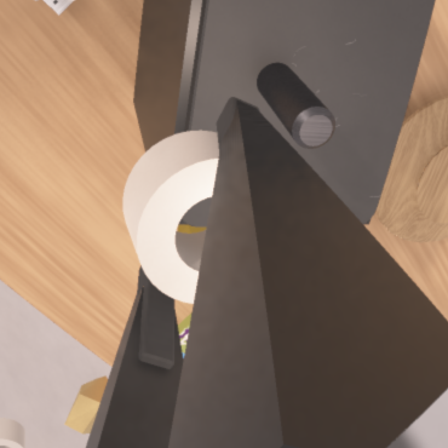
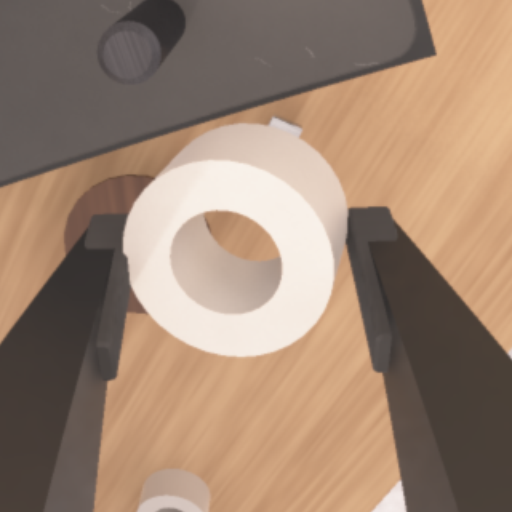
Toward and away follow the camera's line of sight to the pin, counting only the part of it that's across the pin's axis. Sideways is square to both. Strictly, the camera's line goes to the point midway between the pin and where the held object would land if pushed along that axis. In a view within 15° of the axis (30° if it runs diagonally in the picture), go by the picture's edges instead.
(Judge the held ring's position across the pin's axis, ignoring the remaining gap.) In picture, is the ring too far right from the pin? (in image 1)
No

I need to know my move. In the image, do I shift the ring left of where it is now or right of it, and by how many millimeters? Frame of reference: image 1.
Right of it, 33 mm

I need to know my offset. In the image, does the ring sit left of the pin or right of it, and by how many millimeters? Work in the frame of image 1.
Left of it, 33 mm

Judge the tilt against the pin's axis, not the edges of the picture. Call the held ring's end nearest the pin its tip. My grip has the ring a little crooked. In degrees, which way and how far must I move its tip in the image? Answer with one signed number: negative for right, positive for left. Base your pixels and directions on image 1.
-8°

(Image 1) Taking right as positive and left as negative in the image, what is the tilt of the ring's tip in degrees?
-8°

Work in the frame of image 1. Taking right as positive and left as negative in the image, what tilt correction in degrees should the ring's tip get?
8°

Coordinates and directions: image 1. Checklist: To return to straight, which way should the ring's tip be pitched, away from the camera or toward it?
The tip should be pitched 6° toward the camera.

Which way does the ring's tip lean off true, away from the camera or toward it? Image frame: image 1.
Away

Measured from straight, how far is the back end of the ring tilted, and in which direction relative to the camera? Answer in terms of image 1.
6°, toward the camera
